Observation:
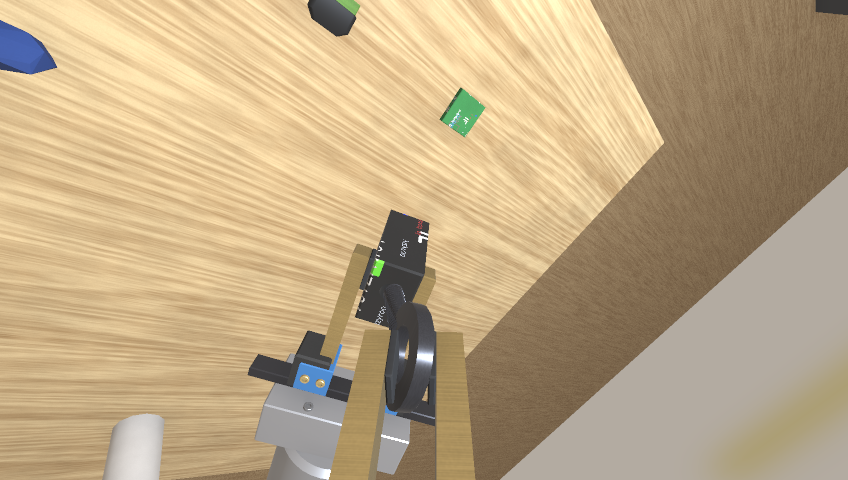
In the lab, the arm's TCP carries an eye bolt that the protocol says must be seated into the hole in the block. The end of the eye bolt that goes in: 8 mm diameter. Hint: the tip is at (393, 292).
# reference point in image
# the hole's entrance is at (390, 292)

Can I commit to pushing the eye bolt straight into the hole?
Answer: No. Swing the eye bolt's back end 13° left and 8° away from the camera, pivoting on its tip. Shift the eye bolt 1.2 mm left and 4.9 mm away from the camera. Then push it straight in.
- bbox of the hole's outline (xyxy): [379, 284, 400, 300]
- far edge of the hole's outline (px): (388, 300)
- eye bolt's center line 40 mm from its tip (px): (409, 368)
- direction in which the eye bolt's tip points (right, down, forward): [-0.19, -0.41, 0.89]
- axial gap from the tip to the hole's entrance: 5.2 mm
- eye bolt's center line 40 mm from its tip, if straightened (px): (375, 379)
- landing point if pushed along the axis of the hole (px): (395, 283)
